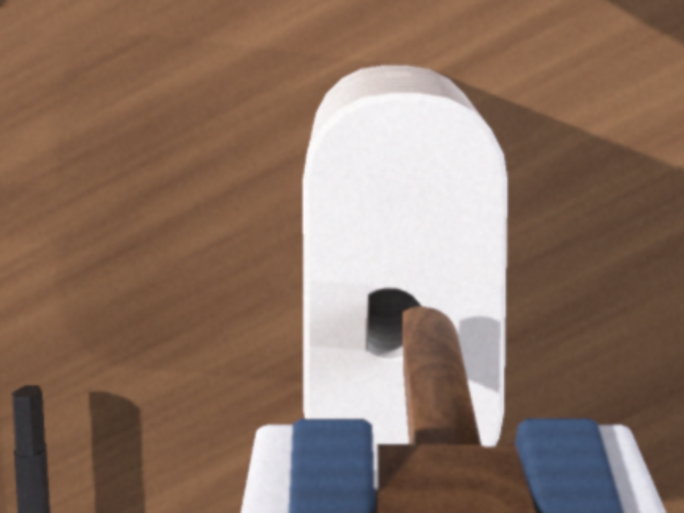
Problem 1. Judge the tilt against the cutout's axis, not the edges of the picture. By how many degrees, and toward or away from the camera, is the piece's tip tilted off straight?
2 degrees, toward the camera.

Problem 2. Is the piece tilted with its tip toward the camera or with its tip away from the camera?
It's tilted 2° with its tip toward the camera.

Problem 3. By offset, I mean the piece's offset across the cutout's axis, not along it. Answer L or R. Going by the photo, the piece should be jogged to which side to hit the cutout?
L

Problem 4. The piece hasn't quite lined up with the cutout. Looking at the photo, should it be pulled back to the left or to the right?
It should be pulled back to the left.

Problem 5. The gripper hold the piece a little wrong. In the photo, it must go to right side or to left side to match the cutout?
Left side
